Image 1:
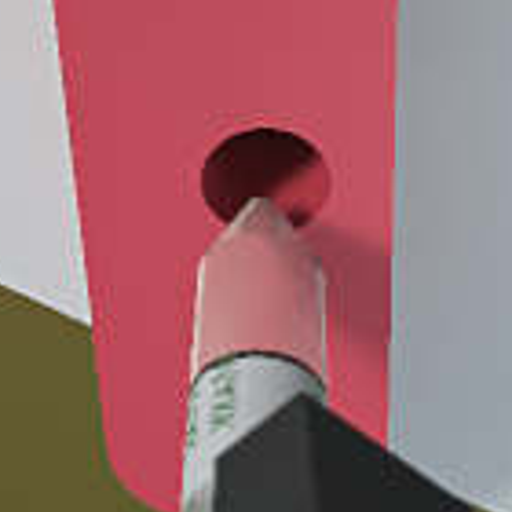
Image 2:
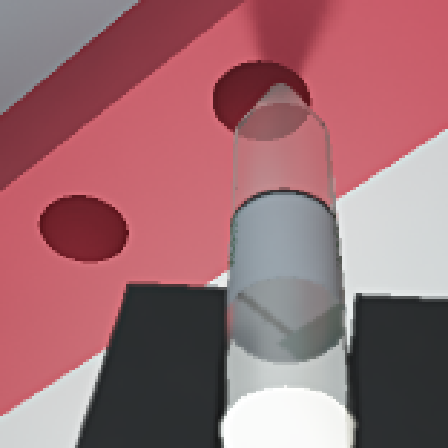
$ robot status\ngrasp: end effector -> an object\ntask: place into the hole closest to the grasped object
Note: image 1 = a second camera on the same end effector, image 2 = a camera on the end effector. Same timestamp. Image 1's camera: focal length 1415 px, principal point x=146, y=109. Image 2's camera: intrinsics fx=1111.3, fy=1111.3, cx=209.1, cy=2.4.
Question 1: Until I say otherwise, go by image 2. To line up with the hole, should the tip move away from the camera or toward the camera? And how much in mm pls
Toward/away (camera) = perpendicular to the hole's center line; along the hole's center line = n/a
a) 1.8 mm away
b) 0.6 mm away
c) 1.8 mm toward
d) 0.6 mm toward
a

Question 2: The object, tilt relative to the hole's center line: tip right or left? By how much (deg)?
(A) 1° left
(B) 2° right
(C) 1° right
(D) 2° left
D

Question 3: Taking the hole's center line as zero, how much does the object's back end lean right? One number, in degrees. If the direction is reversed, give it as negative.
+2

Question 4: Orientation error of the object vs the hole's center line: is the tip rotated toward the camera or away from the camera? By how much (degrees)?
Away, 2°
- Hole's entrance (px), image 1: x=265, y=182
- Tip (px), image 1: x=261, y=208
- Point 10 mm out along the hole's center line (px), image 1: x=264, y=244
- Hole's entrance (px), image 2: x=261, y=101
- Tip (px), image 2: x=280, y=92
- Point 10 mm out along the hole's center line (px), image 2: x=258, y=150
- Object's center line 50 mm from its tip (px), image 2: x=288, y=409
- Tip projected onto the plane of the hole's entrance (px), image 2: x=280, y=91
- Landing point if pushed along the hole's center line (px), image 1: x=261, y=207
